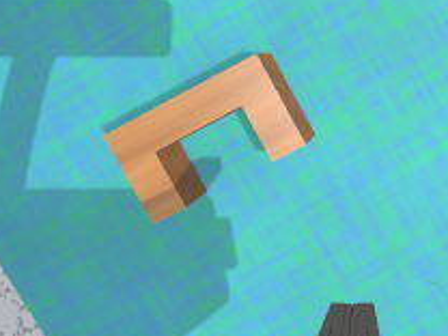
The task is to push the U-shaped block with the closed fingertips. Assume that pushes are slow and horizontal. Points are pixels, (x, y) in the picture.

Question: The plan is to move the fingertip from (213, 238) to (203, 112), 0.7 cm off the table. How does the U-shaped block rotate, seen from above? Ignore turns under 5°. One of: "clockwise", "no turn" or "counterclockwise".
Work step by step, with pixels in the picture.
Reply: In the picture, it goes mostly up.
The center of mass is at (209, 126). Projected to the push's height, it's at (215, 124).
The push's line passes left of the center of mass.
Pushing up, left of the center of mass, turns it clockwise.
Answer: clockwise
